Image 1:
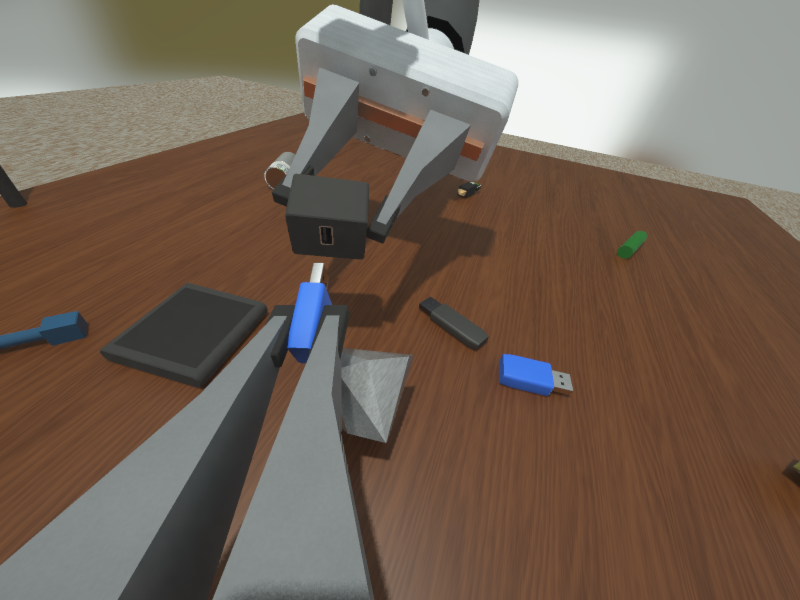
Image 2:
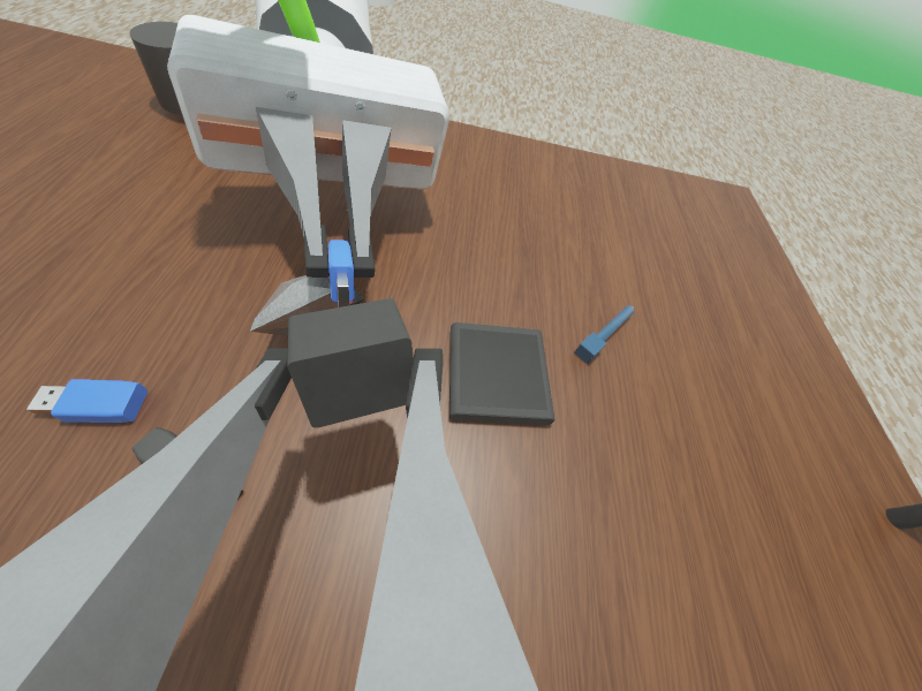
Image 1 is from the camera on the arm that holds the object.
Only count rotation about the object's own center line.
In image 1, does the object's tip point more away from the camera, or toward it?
Away
